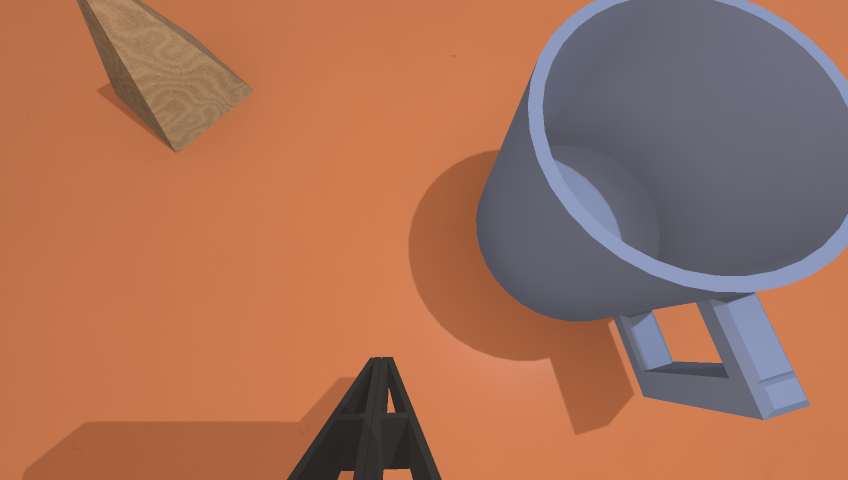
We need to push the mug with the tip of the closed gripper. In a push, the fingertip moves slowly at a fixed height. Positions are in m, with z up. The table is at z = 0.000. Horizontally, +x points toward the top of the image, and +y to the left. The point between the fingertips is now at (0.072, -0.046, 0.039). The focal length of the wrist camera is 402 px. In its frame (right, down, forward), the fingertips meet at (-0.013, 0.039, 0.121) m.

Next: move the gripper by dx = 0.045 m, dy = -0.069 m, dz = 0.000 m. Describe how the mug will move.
It slides along with almost no turn.

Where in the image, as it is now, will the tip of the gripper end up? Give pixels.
(591, 229)

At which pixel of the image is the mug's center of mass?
(612, 212)

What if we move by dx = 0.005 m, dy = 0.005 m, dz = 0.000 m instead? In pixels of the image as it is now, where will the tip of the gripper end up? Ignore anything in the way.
(364, 353)

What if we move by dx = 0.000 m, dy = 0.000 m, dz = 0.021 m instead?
(375, 374)

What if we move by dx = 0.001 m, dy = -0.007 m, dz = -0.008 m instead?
(407, 366)

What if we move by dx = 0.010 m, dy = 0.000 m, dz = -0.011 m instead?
(385, 337)
